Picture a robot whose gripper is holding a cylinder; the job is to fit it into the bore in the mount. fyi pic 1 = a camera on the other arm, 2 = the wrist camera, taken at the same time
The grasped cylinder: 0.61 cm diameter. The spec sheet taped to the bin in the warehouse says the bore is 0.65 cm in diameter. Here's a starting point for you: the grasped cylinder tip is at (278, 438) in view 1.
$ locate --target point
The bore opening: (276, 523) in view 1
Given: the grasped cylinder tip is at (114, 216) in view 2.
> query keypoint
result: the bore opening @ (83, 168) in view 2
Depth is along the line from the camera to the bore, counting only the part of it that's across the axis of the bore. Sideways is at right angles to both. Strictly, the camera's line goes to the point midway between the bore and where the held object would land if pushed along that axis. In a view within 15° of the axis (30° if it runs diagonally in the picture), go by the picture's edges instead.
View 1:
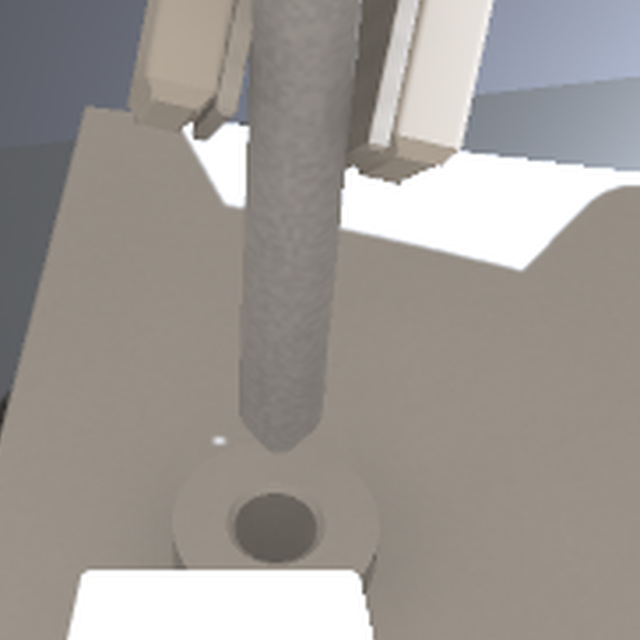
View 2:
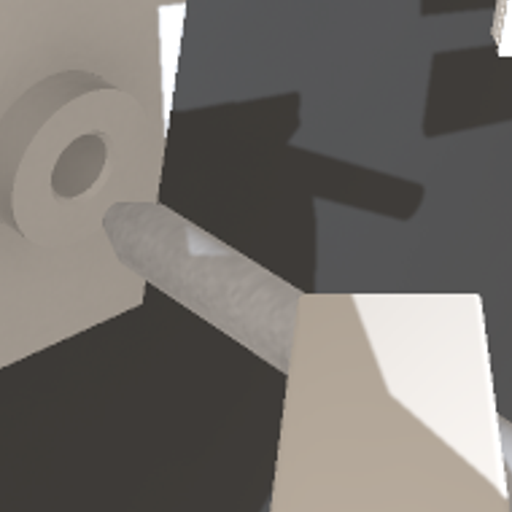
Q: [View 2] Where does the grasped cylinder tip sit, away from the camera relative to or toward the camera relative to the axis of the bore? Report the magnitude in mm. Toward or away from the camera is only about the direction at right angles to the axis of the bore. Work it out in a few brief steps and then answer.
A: View 2: tip at (114, 216), bore at (83, 168)
View 1: tip at (278, 438), bore at (276, 523)
Let g be the gap along the axis, d the offset away from view 2's camera, and s the offset downward in view 2
s ≈ 2.1 mm
In view 2 it looks 4.5 mm out along the axis: 0.78 g + 0.63 d - 0.01 s = 4.5
In view 1 it looks 6.3 mm out along the axis: 0.56 g - 0.6 d + 0.57 s = 6.3
Solving: g = 7.2 mm, d = -1.8 mm
Answer: Toward, 1.8 mm
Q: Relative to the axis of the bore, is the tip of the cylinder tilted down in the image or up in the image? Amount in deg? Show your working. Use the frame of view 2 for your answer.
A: Tip at (114, 216)
20 mm back along its center line: (283, 325)
If it were straight, that would be at (284, 324)
The difference has a component of 1.2 px down in the image
At about 12.66 px/mm, that's 1.2 / 12.66 = 0.1 mm
Its back end leans asin(0.1 / 20) = 0° that way
Answer: 0°
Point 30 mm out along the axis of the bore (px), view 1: (294, 260)
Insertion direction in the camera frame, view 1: [-0.02, 0.50, 0.87]
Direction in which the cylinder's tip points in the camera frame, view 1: [-0.02, 0.50, 0.87]
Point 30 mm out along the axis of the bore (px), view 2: (332, 324)
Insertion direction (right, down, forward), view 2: [-0.78, -0.40, 0.48]
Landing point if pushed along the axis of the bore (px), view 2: (59, 181)
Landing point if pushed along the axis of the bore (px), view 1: (274, 494)
